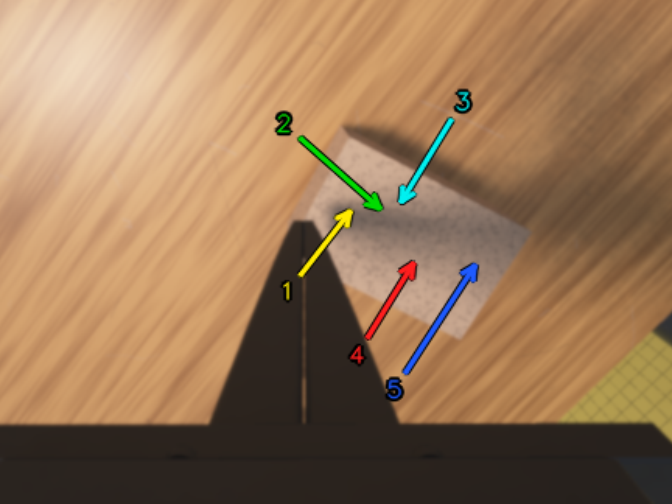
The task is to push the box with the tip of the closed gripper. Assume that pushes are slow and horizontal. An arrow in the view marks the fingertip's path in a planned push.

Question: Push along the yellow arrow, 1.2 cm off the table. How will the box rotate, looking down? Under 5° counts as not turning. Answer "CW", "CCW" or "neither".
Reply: CW
